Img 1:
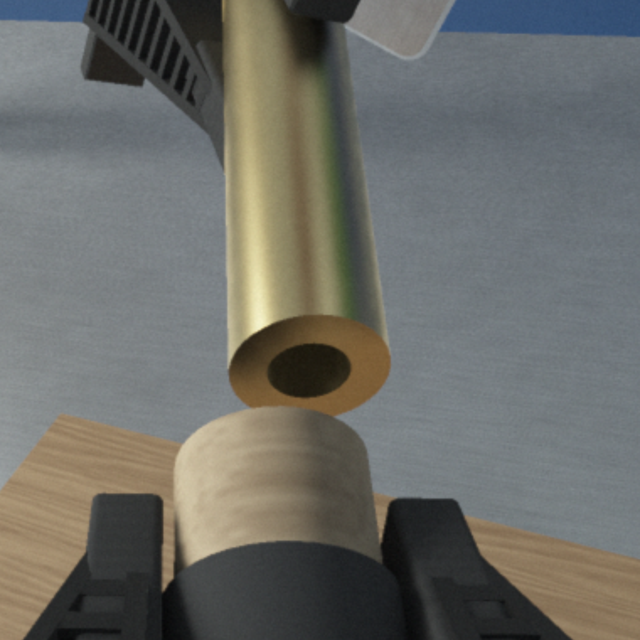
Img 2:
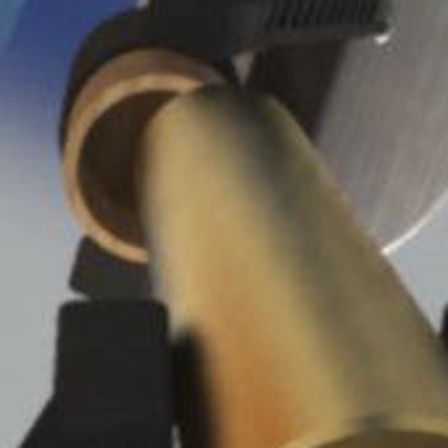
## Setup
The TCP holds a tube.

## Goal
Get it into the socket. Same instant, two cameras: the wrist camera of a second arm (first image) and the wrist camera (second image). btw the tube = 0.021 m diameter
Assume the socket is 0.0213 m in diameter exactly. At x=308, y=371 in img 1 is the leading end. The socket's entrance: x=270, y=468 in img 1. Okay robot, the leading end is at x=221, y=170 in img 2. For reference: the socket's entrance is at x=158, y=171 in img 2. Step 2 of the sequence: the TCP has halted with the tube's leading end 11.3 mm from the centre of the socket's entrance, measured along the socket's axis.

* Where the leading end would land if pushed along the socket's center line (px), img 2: x=216, y=148
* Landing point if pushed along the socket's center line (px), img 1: x=315, y=439
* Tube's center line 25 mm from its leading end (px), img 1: x=298, y=238
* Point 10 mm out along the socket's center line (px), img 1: x=266, y=409

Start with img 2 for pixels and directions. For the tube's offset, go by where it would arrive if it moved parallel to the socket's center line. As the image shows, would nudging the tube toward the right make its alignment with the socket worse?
Yes

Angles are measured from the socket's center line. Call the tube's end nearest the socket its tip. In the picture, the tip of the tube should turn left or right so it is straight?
right

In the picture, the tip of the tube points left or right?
left
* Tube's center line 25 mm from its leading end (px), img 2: x=244, y=229
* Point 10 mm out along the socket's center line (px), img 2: x=160, y=192

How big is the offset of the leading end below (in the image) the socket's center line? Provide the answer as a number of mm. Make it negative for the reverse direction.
-3

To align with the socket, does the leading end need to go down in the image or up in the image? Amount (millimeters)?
3 mm down
